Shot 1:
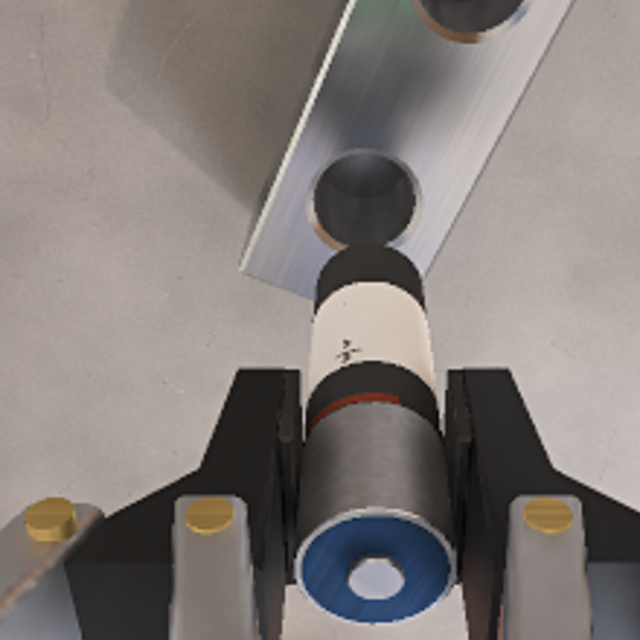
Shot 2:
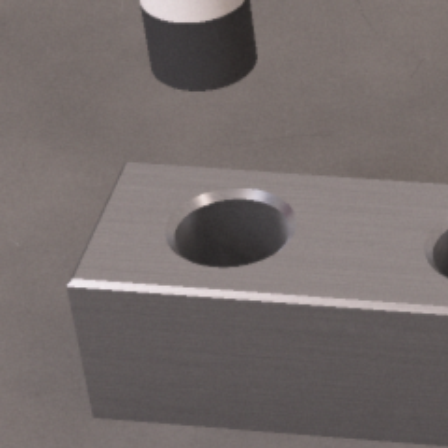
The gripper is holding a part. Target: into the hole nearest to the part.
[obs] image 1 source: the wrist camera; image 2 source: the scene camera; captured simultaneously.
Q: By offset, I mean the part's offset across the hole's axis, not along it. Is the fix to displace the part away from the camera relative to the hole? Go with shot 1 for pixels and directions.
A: No

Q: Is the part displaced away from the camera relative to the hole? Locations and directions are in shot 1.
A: Yes

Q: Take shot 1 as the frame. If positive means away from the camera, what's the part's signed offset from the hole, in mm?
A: +0.7 mm
